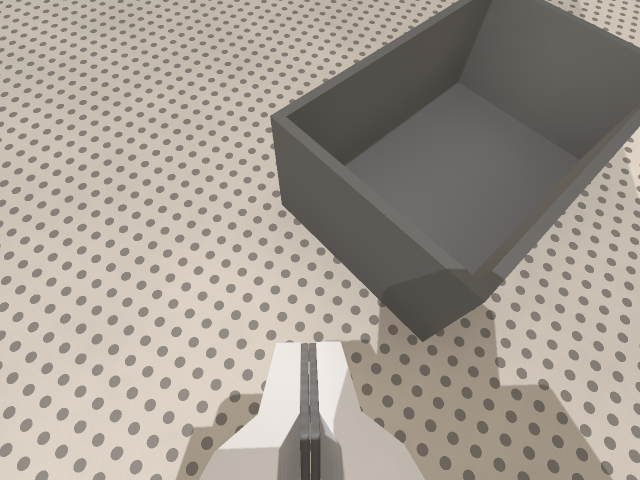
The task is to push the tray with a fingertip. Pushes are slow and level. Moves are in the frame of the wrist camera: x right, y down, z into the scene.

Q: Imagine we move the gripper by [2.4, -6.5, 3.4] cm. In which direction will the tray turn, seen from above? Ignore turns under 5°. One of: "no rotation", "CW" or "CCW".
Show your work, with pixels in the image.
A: The push goes from [309, 370] to [373, 167].
In the image, it goes mostly up.
The center of mass is at [457, 155]. Projected to the push's height, it's at [475, 122].
The push's line passes left of the center of mass.
Pushing up, left of the center of mass, turns it clockwise.
Answer: CW

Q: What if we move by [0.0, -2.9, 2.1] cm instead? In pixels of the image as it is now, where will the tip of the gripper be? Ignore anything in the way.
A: [310, 263]
